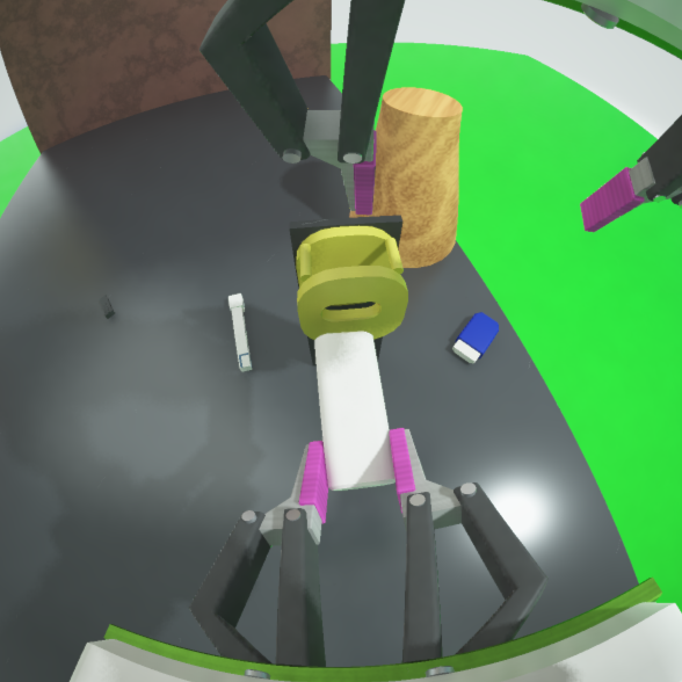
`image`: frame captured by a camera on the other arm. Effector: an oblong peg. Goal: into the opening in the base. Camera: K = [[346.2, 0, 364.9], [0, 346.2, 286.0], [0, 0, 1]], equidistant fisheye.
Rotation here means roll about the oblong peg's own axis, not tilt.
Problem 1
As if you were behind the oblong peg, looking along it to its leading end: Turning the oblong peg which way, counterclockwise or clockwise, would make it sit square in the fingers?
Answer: counterclockwise
